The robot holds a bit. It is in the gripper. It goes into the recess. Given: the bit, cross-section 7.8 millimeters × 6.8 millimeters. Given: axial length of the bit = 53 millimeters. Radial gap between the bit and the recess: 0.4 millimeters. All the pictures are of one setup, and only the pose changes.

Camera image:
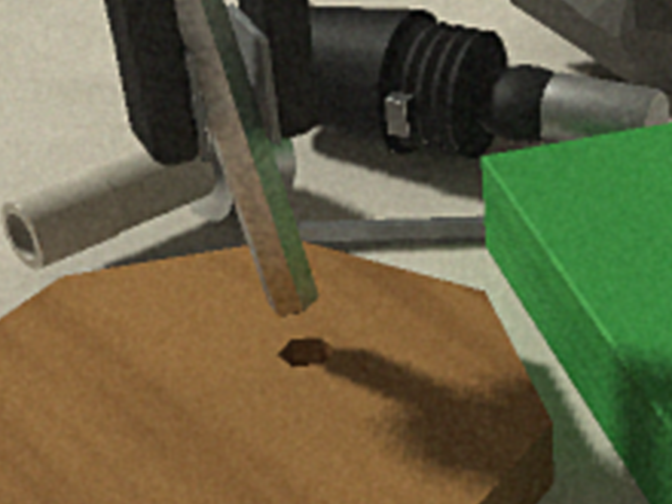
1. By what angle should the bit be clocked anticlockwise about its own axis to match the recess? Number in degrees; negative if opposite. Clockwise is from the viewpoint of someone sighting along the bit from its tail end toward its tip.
12
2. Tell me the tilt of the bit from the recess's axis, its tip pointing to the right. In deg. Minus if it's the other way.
9
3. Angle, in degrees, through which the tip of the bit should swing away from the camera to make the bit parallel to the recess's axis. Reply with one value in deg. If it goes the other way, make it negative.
-3
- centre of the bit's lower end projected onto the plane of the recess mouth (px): (300, 347)

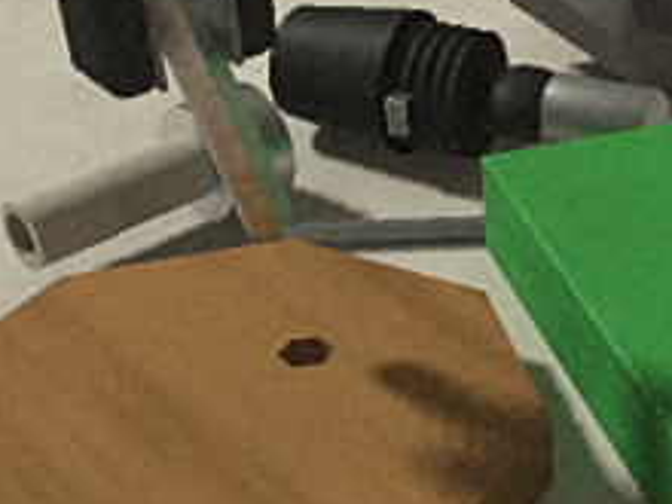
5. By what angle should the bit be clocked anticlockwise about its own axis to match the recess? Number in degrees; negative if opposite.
8
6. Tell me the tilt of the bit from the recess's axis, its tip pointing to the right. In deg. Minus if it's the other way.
13
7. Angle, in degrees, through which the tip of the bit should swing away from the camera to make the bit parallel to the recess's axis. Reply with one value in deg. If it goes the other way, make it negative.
-8
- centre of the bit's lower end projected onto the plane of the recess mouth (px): (286, 339)

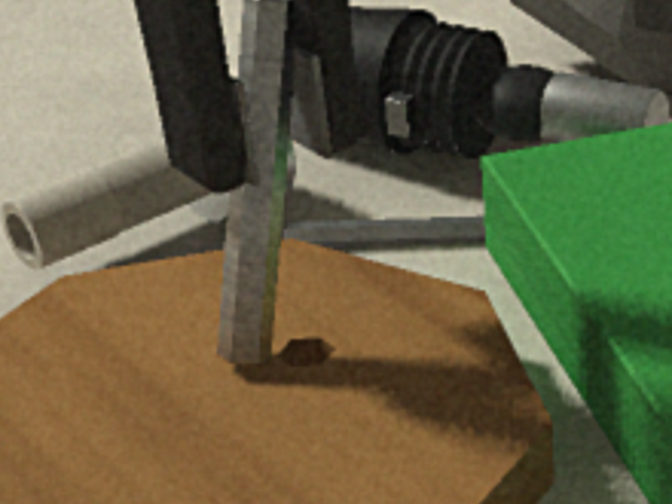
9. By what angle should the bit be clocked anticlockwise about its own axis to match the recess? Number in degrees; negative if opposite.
0
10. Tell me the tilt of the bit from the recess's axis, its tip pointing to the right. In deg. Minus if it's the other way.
-12
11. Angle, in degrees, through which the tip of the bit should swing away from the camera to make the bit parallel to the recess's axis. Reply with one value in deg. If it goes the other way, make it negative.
17
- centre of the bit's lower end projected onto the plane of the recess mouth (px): (245, 366)
